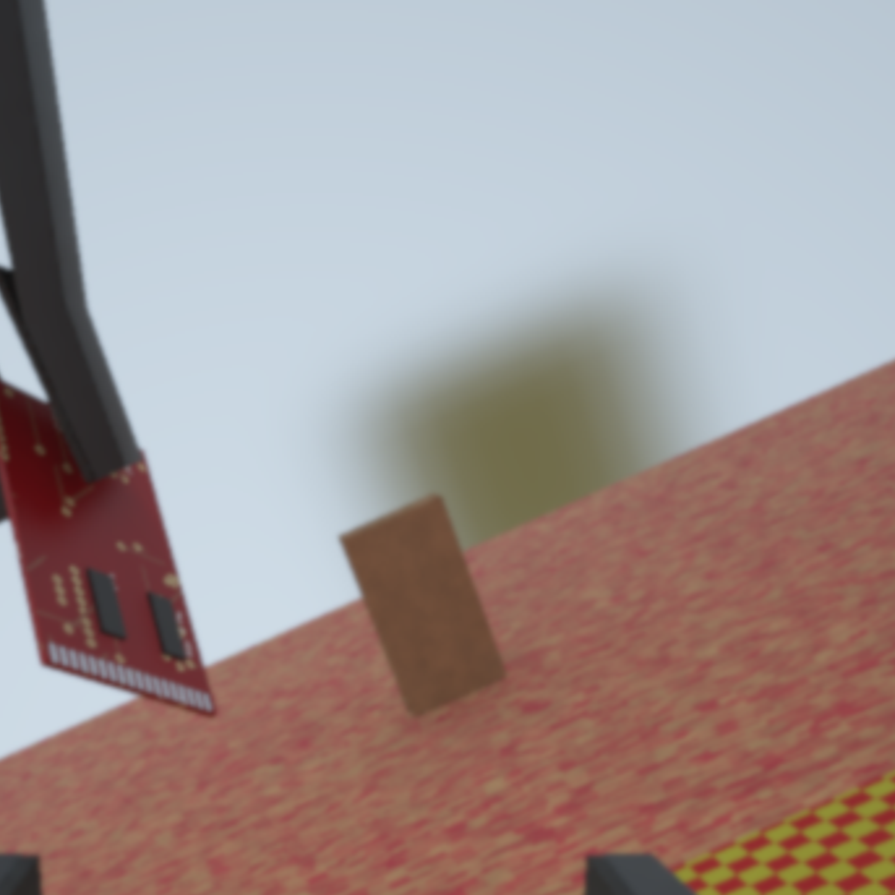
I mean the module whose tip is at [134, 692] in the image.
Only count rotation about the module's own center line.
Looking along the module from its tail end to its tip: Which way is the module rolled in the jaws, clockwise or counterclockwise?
Clockwise
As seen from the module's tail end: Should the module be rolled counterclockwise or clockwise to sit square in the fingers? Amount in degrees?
26 degrees counterclockwise
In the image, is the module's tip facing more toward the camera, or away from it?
Toward
